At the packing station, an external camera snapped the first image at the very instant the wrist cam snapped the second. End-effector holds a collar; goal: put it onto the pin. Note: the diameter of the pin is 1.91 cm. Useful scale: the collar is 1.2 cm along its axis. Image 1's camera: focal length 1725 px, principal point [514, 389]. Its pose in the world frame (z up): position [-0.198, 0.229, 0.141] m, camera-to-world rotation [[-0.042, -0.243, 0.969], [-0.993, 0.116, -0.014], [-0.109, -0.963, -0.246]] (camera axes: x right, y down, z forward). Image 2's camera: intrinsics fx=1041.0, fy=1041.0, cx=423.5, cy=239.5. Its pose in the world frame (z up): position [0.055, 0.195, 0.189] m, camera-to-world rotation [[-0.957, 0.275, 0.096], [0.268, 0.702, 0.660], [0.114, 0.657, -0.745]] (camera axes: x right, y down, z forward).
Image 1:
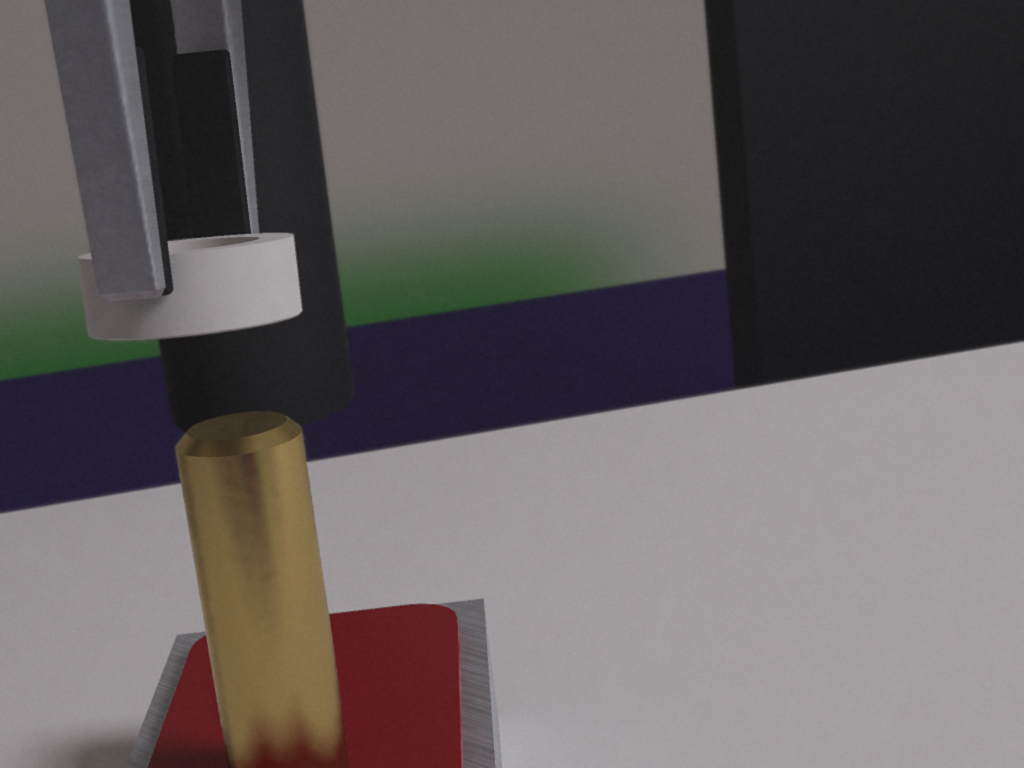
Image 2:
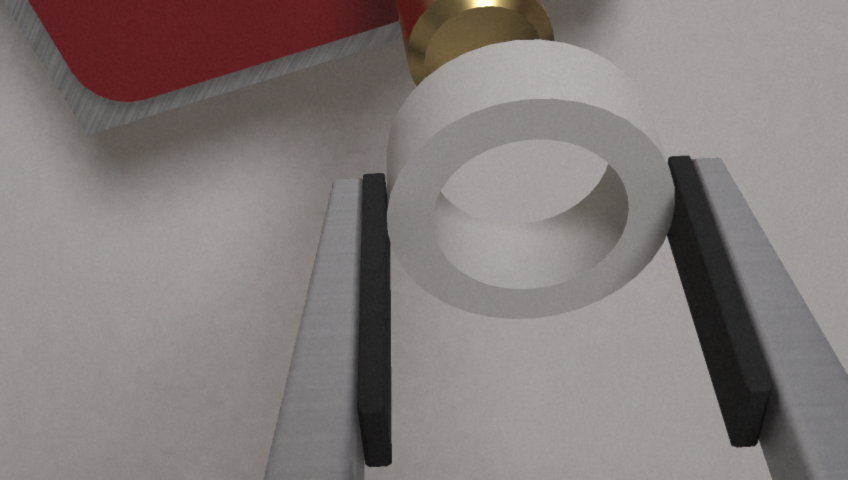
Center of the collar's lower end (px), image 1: [196, 323]
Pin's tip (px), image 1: [237, 425]
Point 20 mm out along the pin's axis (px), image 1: [216, 295]
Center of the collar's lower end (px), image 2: [520, 155]
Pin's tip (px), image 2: [483, 59]
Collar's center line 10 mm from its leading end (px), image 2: [528, 209]
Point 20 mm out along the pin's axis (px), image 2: [511, 153]
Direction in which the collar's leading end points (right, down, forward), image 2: [-0.03, -0.66, 0.75]
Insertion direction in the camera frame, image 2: [-0.11, -0.66, 0.75]
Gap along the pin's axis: 16 mm
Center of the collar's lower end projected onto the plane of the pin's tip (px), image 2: [496, 79]
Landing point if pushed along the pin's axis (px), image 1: [213, 429]
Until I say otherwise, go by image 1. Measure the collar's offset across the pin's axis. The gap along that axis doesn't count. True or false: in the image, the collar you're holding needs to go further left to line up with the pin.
False
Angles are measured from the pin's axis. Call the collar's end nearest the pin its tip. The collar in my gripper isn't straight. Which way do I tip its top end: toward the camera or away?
Toward the camera.
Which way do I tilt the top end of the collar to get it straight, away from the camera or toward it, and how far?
Toward the camera, 4.6 degrees
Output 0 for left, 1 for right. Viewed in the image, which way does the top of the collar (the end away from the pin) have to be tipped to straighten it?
0
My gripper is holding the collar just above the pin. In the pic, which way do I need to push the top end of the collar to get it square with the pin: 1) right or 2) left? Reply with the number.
2
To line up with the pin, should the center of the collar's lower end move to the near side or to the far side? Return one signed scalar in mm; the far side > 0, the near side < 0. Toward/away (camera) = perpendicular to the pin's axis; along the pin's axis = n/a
0
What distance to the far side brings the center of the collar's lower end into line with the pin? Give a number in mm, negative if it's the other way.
0
